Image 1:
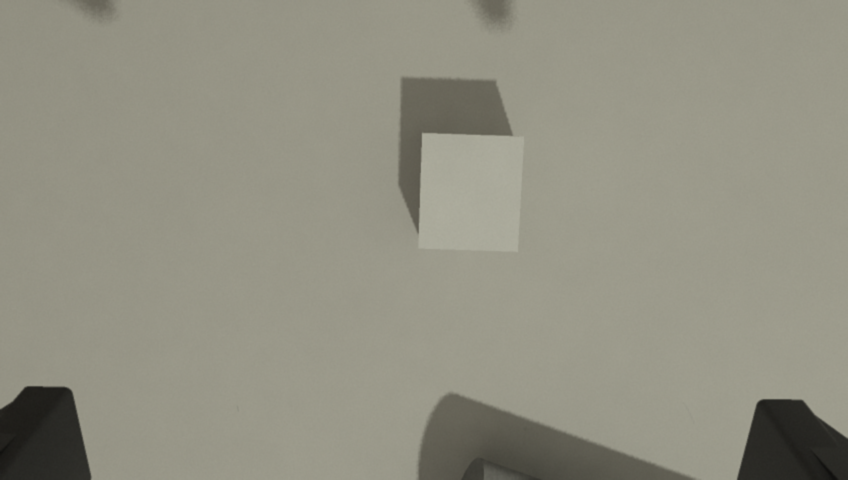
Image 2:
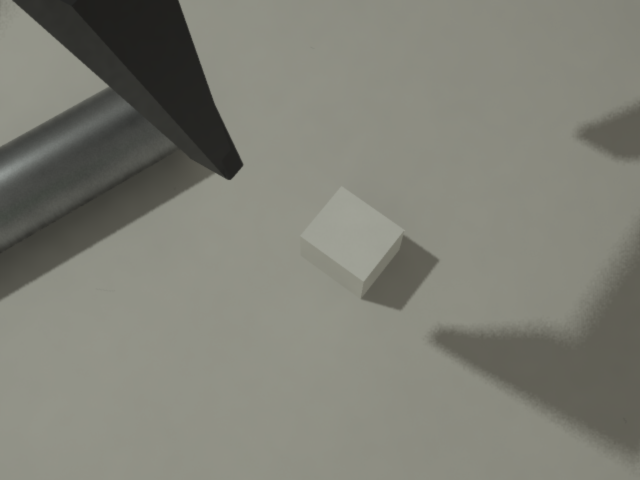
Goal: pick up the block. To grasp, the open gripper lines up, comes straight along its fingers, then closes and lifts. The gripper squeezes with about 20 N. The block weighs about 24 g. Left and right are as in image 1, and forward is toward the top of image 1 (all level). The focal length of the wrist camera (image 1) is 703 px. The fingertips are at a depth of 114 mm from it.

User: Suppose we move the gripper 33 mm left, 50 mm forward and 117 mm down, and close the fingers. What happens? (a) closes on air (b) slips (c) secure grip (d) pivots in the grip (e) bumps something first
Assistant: e

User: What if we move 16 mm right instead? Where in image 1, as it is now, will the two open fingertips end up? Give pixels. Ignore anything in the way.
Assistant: (182, 434) and (841, 445)

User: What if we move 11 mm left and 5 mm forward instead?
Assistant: (15, 407) and (680, 419)

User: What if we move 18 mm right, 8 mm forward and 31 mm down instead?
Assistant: (244, 331) and (767, 340)
